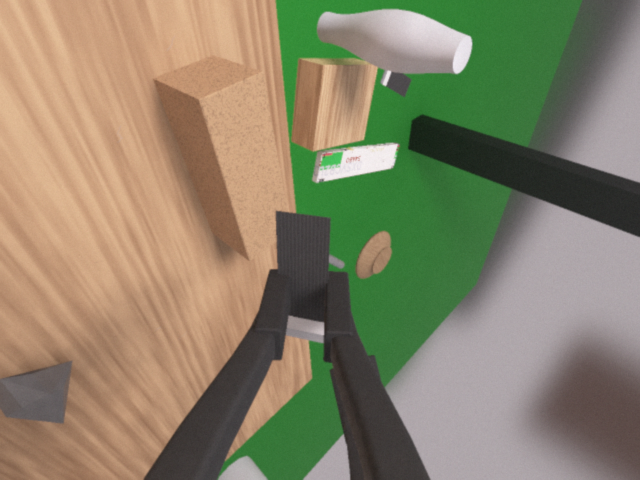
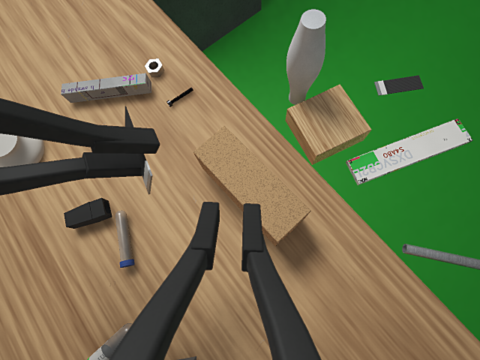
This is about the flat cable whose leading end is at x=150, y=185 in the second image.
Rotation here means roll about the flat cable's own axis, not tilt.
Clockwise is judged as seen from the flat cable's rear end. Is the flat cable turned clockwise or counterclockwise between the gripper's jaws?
Clockwise
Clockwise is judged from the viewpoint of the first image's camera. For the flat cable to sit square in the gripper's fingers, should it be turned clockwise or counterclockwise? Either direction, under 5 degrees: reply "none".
Counterclockwise
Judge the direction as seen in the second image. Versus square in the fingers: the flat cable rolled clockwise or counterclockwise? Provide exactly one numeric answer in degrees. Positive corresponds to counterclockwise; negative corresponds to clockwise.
14
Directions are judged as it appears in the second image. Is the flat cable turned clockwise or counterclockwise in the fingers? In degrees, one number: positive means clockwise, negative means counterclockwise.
-14
